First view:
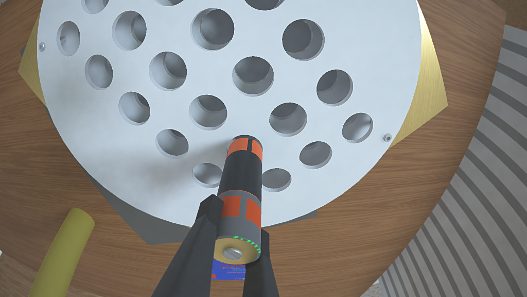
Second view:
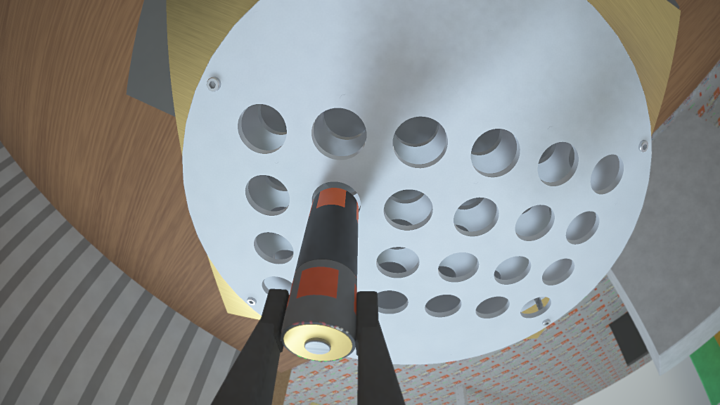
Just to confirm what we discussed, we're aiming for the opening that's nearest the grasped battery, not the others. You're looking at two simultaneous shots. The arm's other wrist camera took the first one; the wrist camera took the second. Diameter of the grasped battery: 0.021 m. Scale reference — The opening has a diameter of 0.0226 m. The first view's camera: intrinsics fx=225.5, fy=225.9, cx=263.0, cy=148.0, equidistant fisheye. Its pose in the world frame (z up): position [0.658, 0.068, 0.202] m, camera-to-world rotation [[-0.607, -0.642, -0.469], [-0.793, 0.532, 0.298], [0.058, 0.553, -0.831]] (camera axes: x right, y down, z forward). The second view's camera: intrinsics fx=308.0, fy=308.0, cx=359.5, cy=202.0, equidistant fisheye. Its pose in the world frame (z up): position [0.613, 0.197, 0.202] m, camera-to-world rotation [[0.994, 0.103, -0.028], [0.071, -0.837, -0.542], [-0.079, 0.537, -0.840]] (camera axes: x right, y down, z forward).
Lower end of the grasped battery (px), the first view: (245, 152)
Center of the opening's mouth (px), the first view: (244, 150)
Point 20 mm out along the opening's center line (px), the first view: (244, 170)
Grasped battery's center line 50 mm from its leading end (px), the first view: (237, 214)
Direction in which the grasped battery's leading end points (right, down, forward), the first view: [0.01, -0.52, 0.85]
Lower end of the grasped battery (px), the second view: (335, 207)
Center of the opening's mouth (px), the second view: (336, 203)
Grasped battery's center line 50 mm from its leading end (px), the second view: (324, 291)
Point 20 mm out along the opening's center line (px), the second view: (328, 230)
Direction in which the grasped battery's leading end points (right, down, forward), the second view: [0.01, -0.52, 0.85]
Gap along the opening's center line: 2.8 mm
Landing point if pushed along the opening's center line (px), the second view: (336, 204)
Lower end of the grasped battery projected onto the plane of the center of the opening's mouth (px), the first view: (245, 149)
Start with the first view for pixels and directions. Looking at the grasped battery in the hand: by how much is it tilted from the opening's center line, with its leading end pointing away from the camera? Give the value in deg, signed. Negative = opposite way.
+2
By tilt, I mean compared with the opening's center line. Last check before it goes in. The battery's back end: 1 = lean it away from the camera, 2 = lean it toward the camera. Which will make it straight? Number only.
1
